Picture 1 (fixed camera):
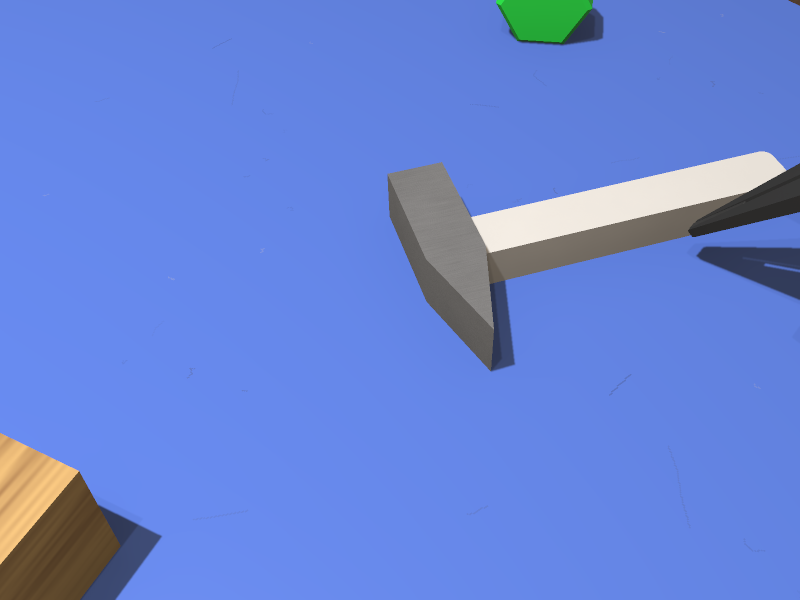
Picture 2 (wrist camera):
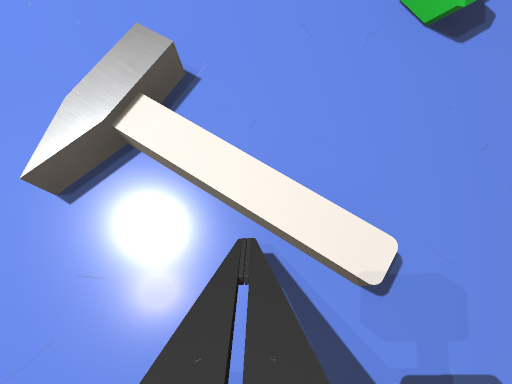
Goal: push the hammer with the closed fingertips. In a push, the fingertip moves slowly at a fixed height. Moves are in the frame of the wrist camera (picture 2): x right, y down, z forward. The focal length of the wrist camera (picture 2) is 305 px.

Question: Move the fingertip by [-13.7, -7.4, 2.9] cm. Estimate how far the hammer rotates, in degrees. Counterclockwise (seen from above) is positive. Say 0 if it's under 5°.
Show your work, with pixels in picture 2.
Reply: The push goes from [247, 241] to [35, 119].
In picture 2, it goes mostly left.
The center of mass is at [127, 107]. Projected to the push's height, it's at [123, 101].
The push's line passes below the center of mass.
Pushing left, below the center of mass, turns it clockwise.
Answer: -32

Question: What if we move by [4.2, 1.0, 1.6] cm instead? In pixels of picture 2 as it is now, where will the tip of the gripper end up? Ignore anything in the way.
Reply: [317, 254]

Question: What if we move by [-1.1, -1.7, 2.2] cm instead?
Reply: [230, 208]

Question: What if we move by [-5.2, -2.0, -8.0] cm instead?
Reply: [57, 215]

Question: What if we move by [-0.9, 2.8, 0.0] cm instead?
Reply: [231, 293]

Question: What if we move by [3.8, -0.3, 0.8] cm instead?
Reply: [314, 233]
